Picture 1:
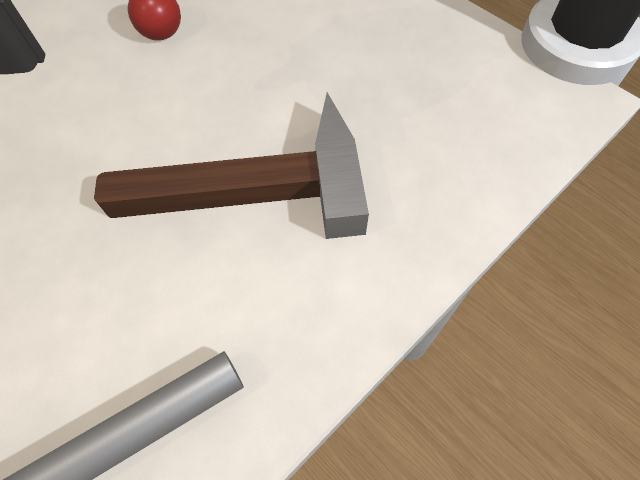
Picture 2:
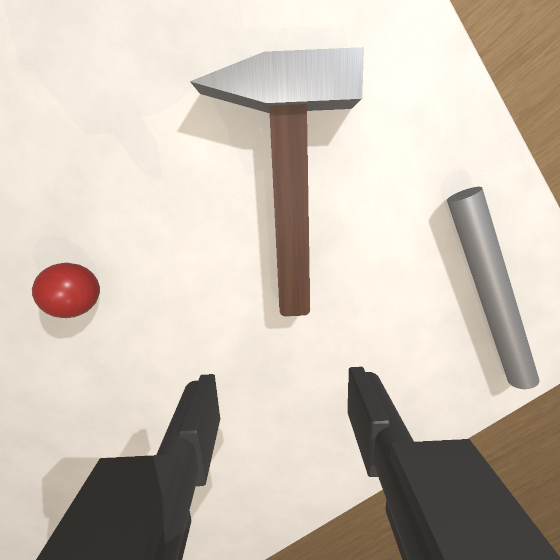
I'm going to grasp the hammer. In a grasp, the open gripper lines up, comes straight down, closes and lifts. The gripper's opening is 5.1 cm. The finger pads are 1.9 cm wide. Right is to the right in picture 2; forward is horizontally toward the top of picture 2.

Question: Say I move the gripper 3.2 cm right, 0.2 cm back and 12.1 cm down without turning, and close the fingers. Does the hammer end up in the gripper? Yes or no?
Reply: No

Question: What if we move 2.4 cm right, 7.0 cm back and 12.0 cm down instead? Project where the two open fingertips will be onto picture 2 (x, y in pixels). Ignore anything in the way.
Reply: (276, 369) and (337, 366)

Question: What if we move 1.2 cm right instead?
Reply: (248, 396) and (377, 390)

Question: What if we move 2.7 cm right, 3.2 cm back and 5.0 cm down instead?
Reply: (282, 384) and (369, 379)

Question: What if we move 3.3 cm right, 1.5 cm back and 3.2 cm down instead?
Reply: (295, 377) and (395, 372)
